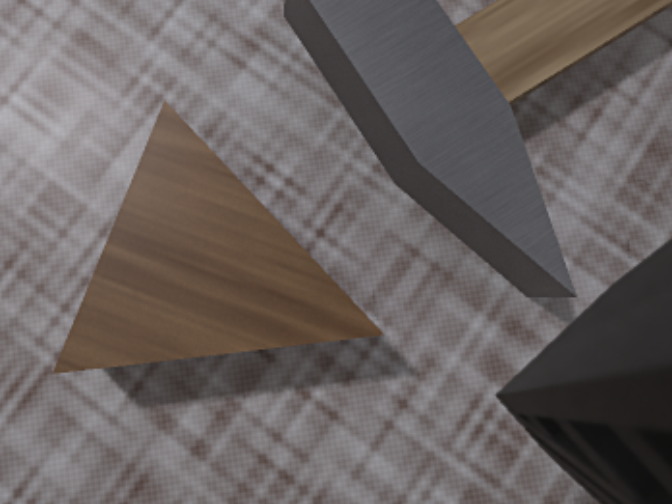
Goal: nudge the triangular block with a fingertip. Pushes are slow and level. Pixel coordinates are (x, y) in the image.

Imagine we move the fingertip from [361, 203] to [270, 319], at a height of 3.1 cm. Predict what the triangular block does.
It slides, and turns clockwise by about 35° (seen from above).
